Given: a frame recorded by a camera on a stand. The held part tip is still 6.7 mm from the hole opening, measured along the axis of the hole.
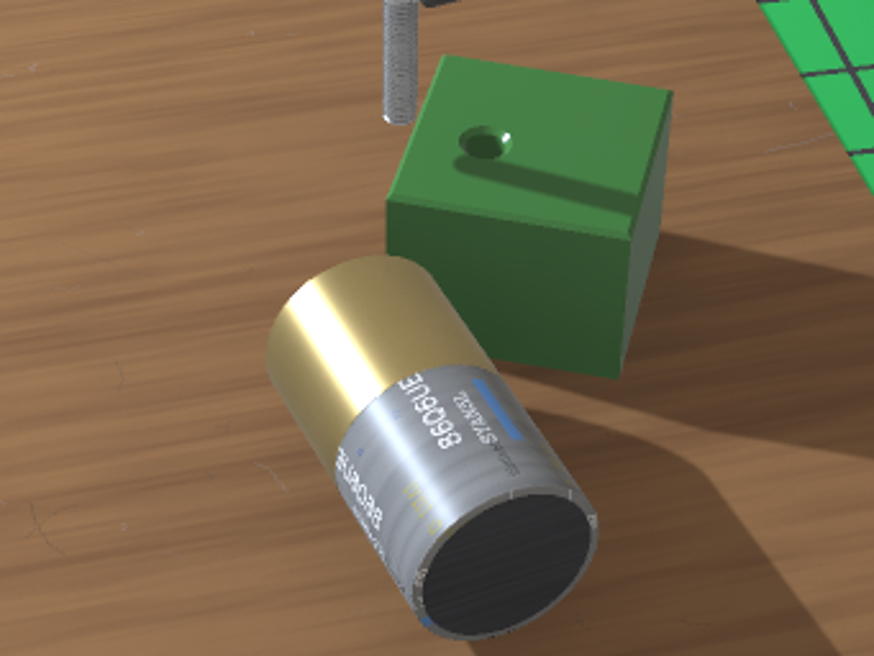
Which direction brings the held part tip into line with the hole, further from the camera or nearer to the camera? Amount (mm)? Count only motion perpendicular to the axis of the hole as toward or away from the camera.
Further, 2.0 mm

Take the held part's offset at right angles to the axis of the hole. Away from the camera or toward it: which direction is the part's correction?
Away from the camera.

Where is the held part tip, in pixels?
(399, 115)

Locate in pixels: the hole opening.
(485, 142)

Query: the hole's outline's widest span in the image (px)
42 px

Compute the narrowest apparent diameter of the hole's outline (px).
26 px

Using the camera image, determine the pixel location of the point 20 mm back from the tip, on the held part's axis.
(400, 19)

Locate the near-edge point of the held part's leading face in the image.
(399, 126)

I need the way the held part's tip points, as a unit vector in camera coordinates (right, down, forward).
[-0.04, 0.67, 0.74]

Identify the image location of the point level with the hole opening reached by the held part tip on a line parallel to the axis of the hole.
(399, 146)
